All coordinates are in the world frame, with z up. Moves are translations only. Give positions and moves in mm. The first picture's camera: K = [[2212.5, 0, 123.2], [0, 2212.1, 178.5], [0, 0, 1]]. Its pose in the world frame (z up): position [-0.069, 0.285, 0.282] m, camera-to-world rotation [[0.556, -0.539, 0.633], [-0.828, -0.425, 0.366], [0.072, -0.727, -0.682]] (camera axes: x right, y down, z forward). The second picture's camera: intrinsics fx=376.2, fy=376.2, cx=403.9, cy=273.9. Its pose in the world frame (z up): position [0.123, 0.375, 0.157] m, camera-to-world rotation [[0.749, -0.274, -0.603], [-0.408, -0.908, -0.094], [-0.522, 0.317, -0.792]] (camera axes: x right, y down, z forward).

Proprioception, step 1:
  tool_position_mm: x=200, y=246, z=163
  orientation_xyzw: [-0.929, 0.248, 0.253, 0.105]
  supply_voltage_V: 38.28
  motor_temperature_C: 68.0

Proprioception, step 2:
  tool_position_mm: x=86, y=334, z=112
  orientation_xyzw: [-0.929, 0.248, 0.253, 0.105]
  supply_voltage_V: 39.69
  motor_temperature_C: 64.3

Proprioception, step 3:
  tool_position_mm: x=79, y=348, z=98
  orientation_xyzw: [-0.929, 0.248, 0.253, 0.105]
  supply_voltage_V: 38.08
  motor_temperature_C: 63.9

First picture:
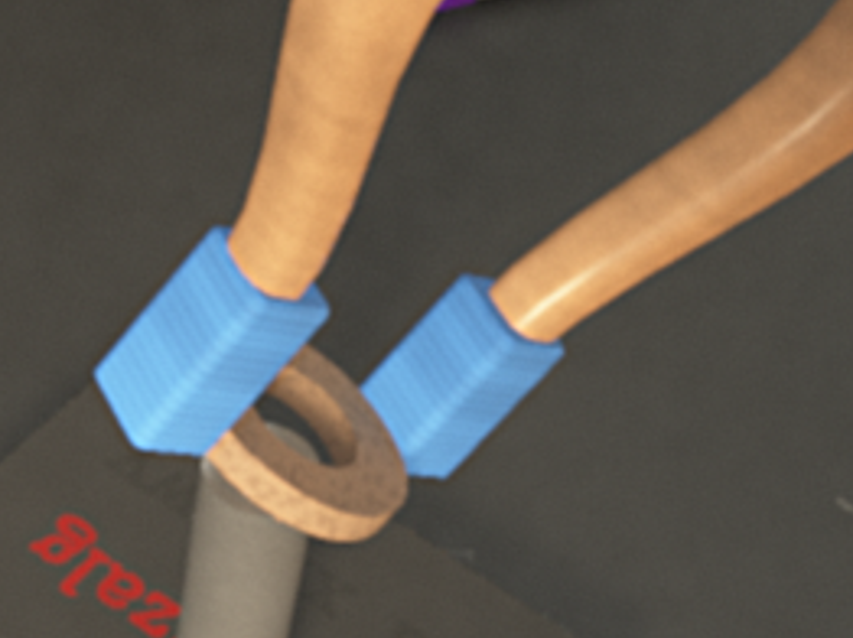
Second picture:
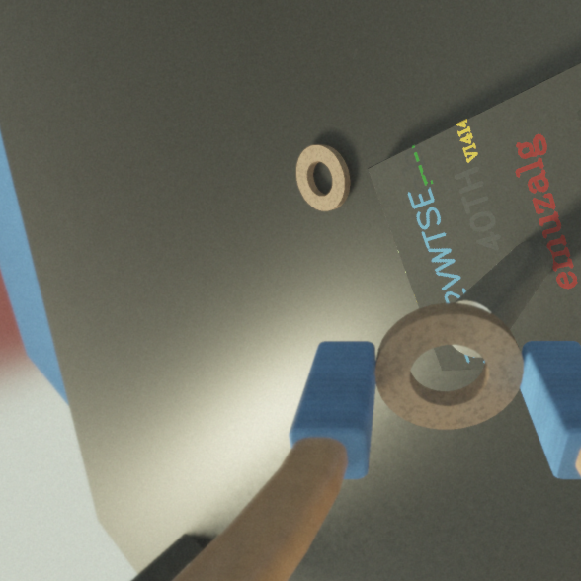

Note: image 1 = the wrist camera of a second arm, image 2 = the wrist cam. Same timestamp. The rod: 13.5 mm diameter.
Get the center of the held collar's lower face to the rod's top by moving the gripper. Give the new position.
x=82, y=350, z=89
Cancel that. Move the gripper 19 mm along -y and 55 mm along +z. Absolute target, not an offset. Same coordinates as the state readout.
x=79, y=329, z=153
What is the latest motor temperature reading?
63.9 C
